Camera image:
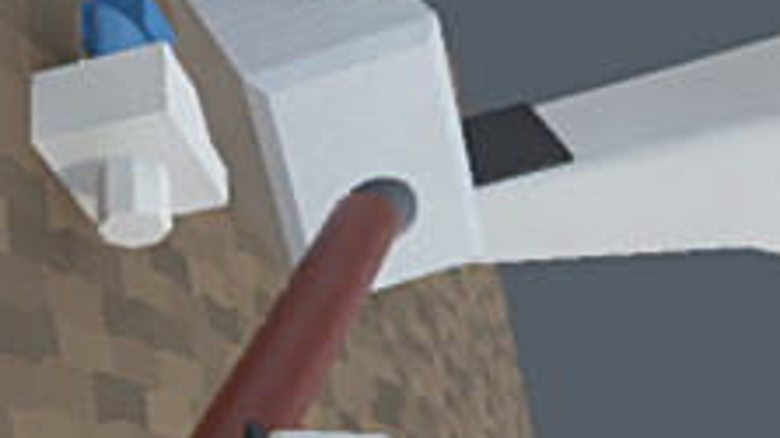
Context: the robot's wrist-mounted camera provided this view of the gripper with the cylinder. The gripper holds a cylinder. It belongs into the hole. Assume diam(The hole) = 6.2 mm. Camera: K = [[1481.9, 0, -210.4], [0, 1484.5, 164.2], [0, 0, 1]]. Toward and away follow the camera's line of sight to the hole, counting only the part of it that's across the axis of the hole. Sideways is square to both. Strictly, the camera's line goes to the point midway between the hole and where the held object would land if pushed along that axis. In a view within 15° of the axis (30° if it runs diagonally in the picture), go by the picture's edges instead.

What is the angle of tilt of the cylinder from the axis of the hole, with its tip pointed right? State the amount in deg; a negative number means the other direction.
+21
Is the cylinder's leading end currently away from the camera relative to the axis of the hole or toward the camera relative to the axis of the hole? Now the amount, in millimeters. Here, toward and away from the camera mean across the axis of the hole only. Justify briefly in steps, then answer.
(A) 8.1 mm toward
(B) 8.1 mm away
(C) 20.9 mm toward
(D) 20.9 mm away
Tip at (364, 222), hole at (379, 211)
Gap along the axis ≈ 12.8 mm
Pushed straight in, it lands at (314, 151)
Its miss has a component of 85.3 px toward the camera
Scale that way ≈ 10.48 px/mm
Offset = 85.3 / 10.48 = 8.1 mm
Answer: A
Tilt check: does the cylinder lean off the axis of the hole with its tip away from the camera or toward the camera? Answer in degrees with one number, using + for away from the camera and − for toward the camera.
+21
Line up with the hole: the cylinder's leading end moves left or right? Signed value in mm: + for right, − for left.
+1.4
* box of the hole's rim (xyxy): [341, 178, 417, 244]
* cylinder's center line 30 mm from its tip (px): (259, 408)
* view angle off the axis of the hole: 33°
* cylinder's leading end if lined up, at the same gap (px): (435, 286)
